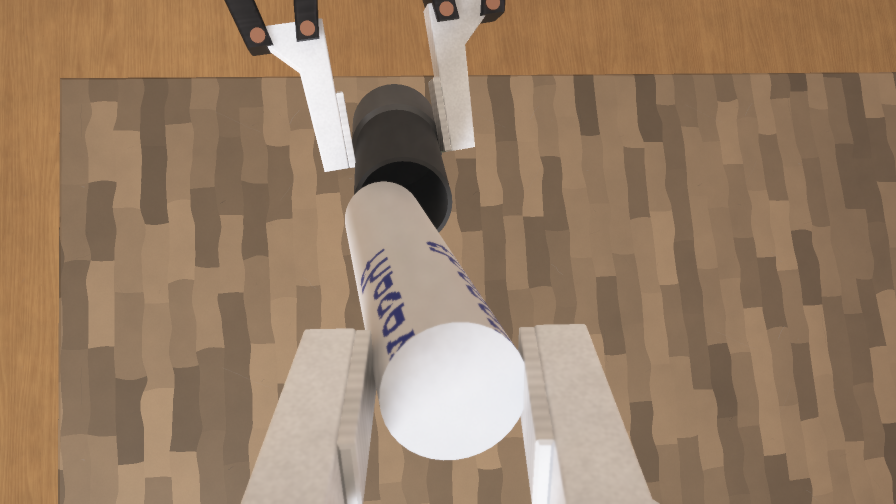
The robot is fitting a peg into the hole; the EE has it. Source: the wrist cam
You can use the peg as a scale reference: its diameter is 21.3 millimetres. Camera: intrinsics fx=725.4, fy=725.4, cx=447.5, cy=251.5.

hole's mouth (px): (403, 203)
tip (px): (383, 219)
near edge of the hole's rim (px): (400, 161)
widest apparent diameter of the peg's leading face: 77 px
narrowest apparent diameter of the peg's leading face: 74 px
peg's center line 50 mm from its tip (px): (405, 273)
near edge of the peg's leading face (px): (379, 181)
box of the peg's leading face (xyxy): [344, 181, 421, 256]
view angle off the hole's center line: 24 degrees
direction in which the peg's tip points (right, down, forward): [-0.18, -0.27, 0.94]
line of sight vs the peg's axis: 14 degrees
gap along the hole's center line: 3.9 mm
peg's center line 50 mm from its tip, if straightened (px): (387, 315)
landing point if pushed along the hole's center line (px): (383, 213)

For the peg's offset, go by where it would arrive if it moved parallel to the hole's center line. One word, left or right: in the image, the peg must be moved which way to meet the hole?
right

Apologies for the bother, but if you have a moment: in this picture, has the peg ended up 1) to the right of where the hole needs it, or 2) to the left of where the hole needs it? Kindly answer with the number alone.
2

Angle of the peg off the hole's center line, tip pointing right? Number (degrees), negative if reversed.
-5

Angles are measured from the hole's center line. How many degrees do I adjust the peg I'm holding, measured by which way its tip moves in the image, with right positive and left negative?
5°

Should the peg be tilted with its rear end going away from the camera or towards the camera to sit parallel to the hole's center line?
away

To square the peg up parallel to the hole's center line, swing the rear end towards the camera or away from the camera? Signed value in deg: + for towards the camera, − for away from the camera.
-11

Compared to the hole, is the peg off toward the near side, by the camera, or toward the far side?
Toward the far side, 2.6 mm.
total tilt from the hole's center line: 12 degrees
